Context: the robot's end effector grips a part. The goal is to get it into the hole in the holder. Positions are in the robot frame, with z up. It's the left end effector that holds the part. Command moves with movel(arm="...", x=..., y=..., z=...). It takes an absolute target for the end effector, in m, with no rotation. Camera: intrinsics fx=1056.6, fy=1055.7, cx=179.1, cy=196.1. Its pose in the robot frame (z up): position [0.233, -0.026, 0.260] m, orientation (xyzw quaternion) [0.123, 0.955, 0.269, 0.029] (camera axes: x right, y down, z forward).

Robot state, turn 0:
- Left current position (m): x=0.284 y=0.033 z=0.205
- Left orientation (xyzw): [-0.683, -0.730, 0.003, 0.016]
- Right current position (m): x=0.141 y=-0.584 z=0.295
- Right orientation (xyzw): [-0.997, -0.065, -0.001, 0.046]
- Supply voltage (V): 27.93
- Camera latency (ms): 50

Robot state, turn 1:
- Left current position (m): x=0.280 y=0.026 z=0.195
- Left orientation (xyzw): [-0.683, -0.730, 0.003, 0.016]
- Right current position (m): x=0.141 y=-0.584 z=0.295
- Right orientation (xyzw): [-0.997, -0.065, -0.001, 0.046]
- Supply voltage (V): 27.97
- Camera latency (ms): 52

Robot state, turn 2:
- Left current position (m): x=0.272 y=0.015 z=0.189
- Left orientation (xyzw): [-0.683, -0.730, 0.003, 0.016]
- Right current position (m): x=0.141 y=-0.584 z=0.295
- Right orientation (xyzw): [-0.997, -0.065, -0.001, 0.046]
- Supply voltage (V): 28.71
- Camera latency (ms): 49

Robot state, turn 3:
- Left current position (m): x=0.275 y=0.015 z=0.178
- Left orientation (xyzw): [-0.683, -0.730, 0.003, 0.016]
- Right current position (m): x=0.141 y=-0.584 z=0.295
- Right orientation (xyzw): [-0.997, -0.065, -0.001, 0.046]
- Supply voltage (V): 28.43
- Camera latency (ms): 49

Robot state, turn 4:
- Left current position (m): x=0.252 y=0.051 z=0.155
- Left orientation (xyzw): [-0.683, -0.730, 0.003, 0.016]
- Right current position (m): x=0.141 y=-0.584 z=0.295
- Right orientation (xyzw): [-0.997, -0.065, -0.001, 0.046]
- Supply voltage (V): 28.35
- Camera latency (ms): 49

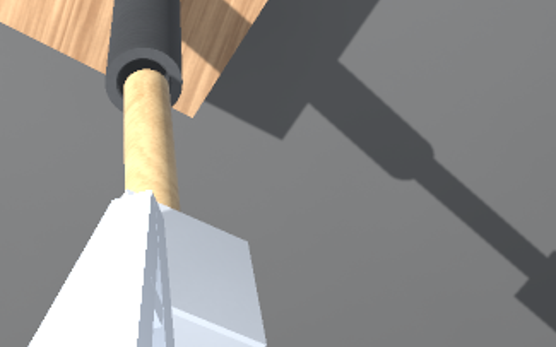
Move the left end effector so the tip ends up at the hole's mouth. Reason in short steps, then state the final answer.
Now at x=0.252 y=0.051 z=0.155
Move by x=0.001 y=0.000 z=-0.003
x: 0.252 + 0.001 = 0.253
y: 0.051 + 0.000 = 0.051
z: 0.155 - 0.003 = 0.152
Answer: movel(arm="left", x=0.253, y=0.051, z=0.152)
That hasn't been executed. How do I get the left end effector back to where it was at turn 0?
movel(arm="left", x=0.284, y=0.033, z=0.205)
